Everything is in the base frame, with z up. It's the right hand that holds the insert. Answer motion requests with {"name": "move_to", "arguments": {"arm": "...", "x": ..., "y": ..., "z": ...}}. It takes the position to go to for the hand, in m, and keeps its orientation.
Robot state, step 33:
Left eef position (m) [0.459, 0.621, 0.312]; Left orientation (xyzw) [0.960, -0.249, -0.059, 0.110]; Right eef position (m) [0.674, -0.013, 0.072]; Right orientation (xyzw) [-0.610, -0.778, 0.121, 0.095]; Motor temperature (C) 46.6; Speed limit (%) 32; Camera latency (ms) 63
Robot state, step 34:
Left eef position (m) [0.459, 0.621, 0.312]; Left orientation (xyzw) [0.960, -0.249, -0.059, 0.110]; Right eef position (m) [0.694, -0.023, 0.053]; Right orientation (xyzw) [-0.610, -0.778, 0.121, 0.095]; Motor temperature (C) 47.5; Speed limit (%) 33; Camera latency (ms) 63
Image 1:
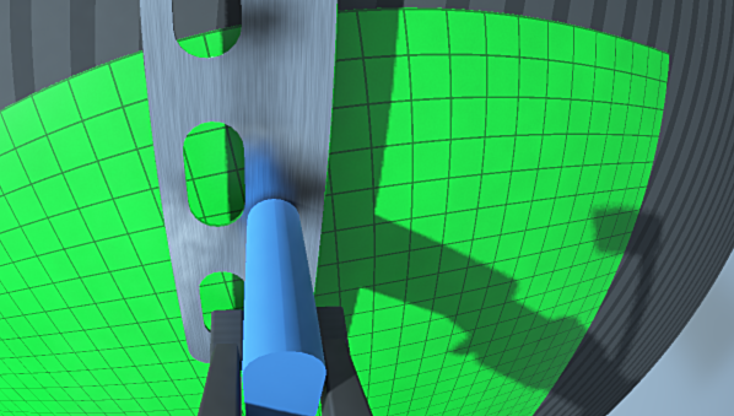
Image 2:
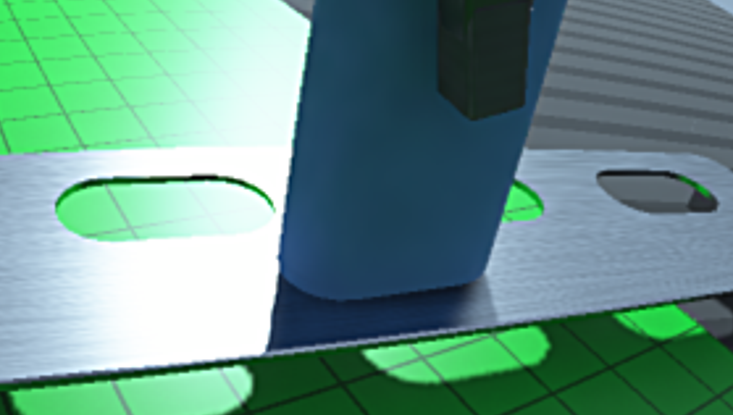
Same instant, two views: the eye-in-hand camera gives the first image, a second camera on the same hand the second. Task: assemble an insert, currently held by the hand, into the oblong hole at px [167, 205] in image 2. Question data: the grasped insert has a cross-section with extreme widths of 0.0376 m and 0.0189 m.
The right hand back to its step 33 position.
{"name": "move_to", "arguments": {"arm": "right", "x": 0.674, "y": -0.013, "z": 0.072}}

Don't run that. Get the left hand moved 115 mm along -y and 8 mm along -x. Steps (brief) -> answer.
Now at [0.459, 0.621, 0.312]
Move by [-0.008, -0.115, 0.000]
x: 0.459 - 0.008 = 0.451
y: 0.621 - 0.115 = 0.506
z: 0.312 + 0.000 = 0.312
Final answer: {"name": "move_to", "arguments": {"arm": "left", "x": 0.451, "y": 0.506, "z": 0.312}}

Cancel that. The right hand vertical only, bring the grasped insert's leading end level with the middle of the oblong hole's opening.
{"name": "move_to", "arguments": {"arm": "right", "x": 0.694, "y": -0.023, "z": 0.052}}
